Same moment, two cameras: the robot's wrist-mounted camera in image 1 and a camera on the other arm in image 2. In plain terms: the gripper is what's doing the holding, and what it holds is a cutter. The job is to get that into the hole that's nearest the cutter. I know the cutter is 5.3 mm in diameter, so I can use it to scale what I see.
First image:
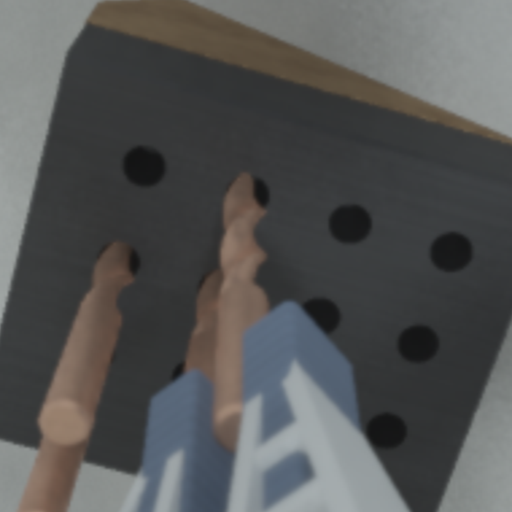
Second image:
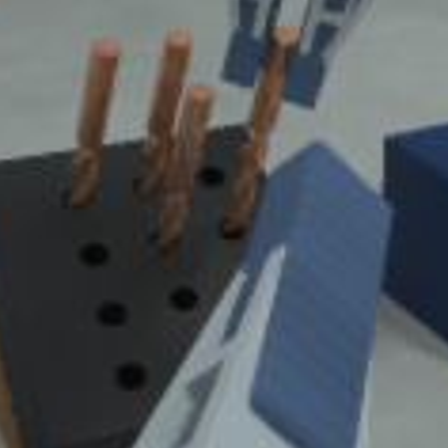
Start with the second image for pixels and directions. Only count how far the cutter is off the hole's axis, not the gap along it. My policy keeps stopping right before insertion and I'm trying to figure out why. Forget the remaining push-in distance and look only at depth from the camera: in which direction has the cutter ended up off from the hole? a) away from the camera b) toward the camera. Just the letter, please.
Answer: a
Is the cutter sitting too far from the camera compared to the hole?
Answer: Yes
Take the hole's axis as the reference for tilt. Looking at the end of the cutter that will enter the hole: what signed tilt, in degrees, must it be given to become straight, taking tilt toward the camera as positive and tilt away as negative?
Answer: 3°
